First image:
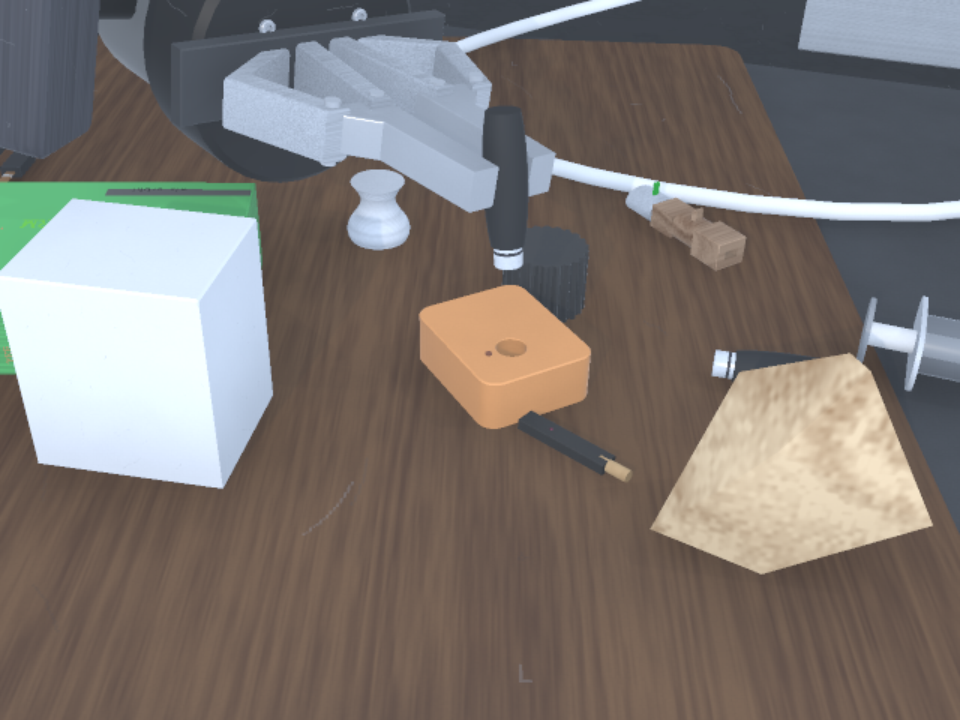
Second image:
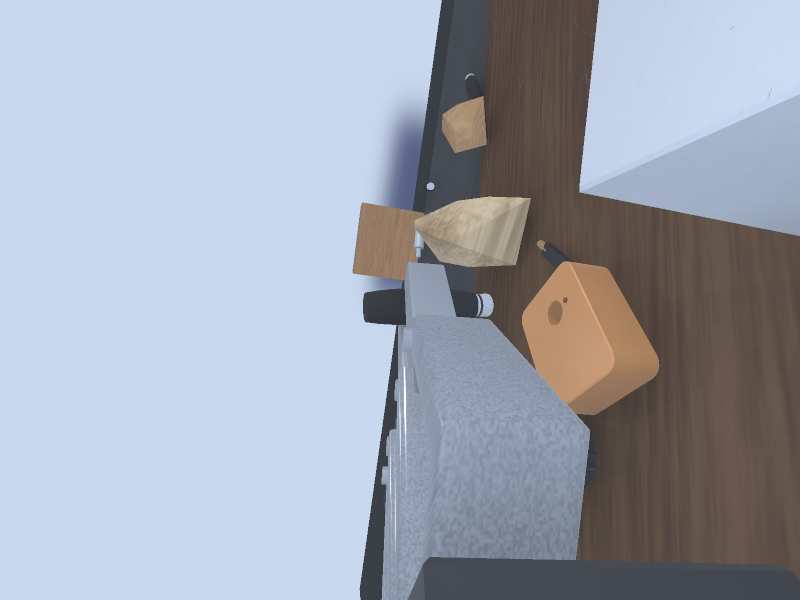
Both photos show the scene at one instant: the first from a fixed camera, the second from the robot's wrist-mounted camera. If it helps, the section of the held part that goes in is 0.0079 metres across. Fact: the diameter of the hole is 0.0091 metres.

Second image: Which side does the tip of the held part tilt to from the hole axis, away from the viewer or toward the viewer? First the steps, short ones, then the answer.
Tip at (487, 305)
30 mm back along its center line: (405, 306)
If it were straight, that would be at (404, 294)
The difference has a component of 1.8 px toward the viewer
At about 0.59 px/mm, that's 1.8 / 0.59 = 3.1 mm
Its back end leans asin(3.1 / 30) = 6° that way, so its tip points away from the viewer
So: Away

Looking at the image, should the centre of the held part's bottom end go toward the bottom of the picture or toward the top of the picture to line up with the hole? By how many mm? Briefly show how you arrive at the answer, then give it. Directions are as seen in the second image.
Tip at (487, 305), hole at (554, 313)
Gap along the axis ≈ 27.2 mm
Pushed straight in, it lands at (557, 313)
Its miss has a component of 0.4 px toward the bottom of the picture
Scale that way ≈ 2.73 px/mm
Offset = 0.4 / 2.73 = 0.1 mm
So: Up, 0.1 mm

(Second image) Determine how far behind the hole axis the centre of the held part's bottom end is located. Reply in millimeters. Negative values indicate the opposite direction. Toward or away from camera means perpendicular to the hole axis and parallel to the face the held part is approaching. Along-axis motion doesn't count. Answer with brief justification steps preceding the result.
The second image: tip at (487, 305), hole at (554, 313)
The first image: tip at (508, 264), hole at (511, 347)
Let g be the gap along the axis, d the offset away from the second image's camera, and s the offset downward in the second image
s ≈ 0.1 mm
In the second image it looks 21.5 mm out along the axis: 0.83 g + 0.56 d = 21.5
In the first image it looks -1.9 mm across the axis (right is positive): 0.99 d + 0.17 s = -1.9
Solving: g = 27.2 mm, d = -1.9 mm
So: -1.9

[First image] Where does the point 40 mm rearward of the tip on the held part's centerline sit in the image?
(503, 122)

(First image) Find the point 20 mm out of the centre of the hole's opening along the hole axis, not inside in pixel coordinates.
(514, 288)

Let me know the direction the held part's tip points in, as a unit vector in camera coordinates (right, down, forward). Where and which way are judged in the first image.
[0.04, 0.89, 0.45]

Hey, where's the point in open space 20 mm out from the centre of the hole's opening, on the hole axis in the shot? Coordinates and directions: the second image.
(504, 306)

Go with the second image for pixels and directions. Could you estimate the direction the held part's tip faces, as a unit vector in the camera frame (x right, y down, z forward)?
[0.96, -0.01, 0.27]

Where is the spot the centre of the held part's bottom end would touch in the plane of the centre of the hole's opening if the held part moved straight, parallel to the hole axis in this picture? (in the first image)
(504, 346)

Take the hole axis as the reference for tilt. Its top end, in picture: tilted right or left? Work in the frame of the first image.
left

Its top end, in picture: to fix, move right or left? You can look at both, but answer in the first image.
right
